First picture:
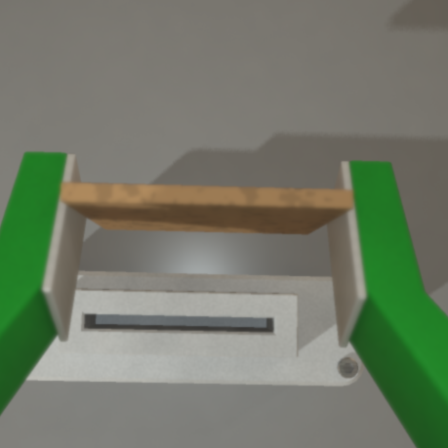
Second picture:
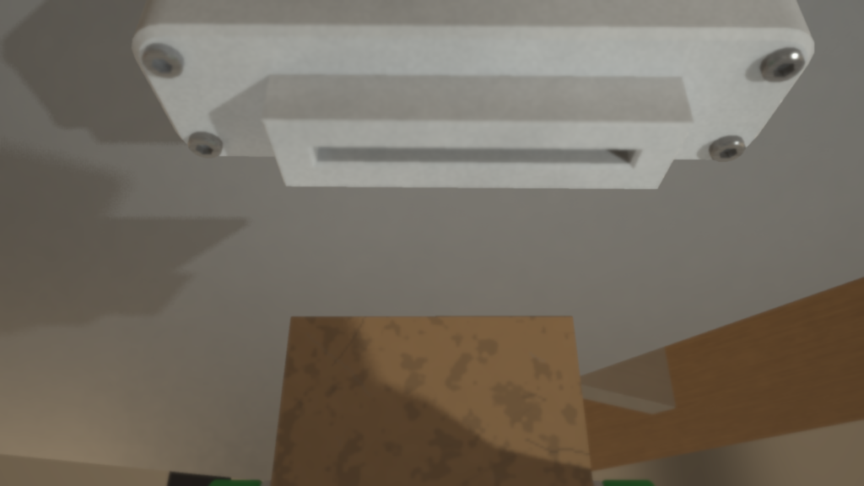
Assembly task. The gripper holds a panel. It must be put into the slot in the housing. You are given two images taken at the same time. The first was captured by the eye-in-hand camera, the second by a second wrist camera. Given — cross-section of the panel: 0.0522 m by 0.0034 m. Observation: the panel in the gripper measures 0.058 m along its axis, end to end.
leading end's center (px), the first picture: (207,225)
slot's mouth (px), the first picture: (179,323)
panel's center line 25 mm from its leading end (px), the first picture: (207,215)
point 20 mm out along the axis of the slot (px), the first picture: (177,328)
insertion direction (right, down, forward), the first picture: [-0.04, 0.14, 0.99]
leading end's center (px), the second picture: (431,319)
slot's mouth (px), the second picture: (473,158)
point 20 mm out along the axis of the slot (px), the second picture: (477,265)
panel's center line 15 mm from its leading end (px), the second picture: (431,398)
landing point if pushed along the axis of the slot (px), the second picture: (432,237)
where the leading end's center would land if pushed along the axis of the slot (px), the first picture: (206,230)
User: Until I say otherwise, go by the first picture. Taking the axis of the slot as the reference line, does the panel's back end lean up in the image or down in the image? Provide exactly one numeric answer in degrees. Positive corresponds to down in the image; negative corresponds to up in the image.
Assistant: -1
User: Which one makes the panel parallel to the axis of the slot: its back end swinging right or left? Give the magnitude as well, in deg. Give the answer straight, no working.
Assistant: 1° right
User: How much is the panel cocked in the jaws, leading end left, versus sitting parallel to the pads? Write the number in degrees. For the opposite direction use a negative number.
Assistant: 0
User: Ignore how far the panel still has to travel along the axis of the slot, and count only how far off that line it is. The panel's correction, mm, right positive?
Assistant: -7.4 mm
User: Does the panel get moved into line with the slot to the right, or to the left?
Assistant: left
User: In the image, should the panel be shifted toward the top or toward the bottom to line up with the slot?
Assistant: Toward the bottom
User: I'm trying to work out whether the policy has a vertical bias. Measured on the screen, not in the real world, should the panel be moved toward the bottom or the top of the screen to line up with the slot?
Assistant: Bottom
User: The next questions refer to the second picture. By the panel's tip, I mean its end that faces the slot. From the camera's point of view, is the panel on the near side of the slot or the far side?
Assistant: The far side.
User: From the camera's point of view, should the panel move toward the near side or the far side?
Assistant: Toward the near side.
